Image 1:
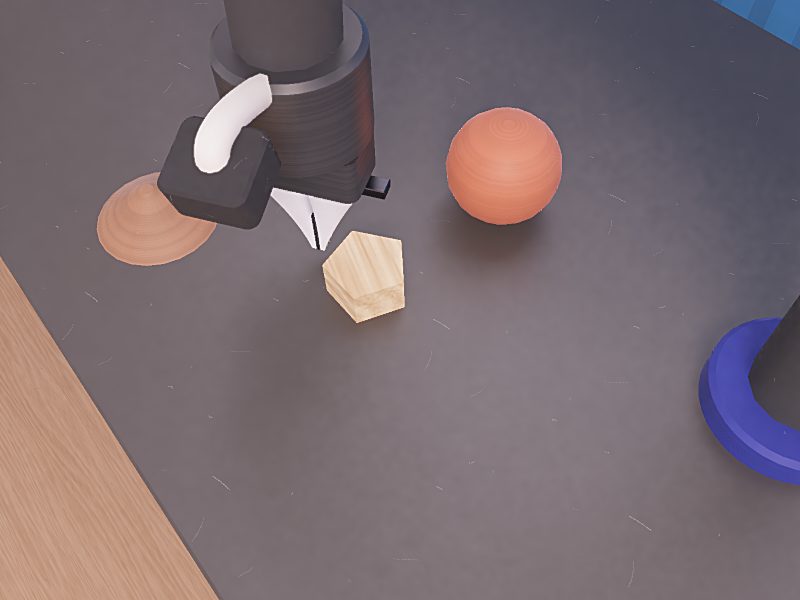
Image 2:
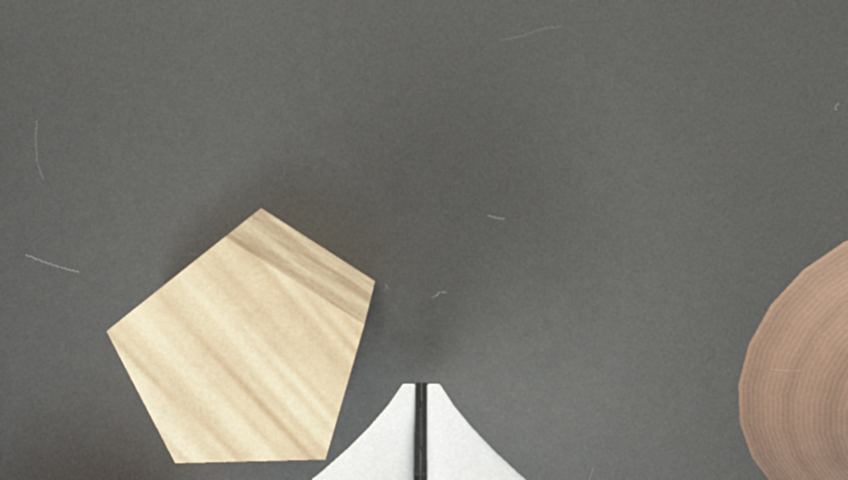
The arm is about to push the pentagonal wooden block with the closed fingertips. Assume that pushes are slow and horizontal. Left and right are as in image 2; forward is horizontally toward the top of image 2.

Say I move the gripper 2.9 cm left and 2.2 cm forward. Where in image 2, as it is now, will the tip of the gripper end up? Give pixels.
(282, 310)

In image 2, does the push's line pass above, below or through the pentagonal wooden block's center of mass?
Above it

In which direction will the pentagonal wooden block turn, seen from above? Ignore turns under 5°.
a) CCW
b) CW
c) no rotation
a
